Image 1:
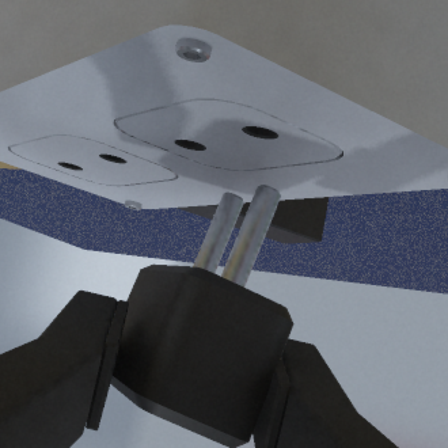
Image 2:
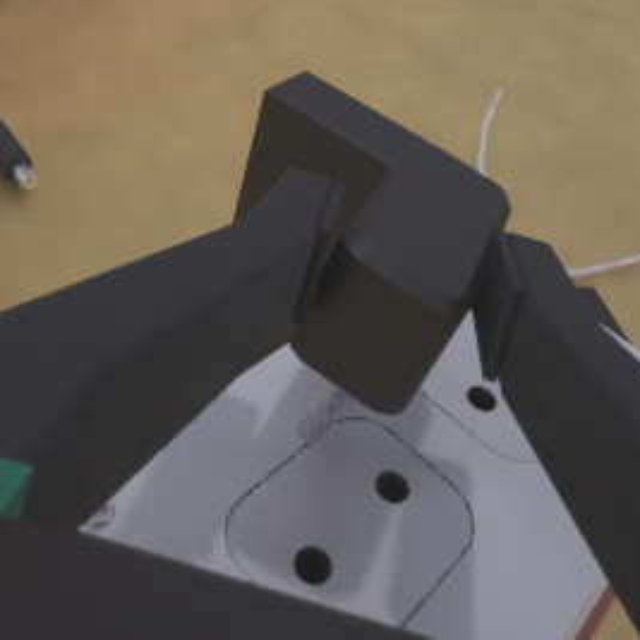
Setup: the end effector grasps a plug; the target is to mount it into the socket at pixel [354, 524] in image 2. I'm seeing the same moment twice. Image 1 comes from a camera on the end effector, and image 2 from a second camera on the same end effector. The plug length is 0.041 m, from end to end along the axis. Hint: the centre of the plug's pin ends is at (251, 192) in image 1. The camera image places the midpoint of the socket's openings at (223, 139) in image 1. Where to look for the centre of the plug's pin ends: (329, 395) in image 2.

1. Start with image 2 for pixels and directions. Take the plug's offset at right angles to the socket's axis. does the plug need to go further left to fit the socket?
no
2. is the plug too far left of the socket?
yes
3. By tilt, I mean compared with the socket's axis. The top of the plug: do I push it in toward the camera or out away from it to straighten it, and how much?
In toward the camera, 3 degrees
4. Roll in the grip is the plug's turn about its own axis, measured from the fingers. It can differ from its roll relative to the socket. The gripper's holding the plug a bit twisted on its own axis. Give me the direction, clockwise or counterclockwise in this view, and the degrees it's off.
Clockwise, 13°
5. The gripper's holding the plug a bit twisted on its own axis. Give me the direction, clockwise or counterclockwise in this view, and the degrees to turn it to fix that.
Counterclockwise, 13°
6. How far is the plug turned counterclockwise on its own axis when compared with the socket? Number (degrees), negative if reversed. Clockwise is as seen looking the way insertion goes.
18
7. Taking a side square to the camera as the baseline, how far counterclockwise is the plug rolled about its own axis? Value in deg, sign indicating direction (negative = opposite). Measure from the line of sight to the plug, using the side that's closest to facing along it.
0
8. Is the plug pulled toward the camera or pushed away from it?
pushed
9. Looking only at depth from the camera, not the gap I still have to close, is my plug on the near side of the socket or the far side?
It's on the far side.
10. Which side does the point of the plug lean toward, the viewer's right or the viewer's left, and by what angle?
The viewer's left, 10°
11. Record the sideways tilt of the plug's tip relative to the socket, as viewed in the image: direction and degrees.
Left, 10°
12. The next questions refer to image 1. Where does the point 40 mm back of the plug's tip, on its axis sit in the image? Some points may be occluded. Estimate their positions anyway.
(165, 403)
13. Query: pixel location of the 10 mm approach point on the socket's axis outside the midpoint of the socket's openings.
(210, 198)
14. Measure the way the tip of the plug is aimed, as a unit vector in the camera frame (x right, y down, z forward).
[0.40, -0.88, 0.25]
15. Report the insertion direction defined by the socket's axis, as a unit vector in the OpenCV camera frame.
[0.22, -0.93, 0.29]
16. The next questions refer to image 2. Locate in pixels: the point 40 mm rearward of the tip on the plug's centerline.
(437, 216)
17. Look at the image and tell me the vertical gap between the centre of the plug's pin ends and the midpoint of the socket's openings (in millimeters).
3 mm
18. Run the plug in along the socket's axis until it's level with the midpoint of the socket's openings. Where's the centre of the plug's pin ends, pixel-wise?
(325, 409)
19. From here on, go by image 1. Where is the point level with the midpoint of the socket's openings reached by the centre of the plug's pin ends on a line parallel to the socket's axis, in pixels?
(254, 175)
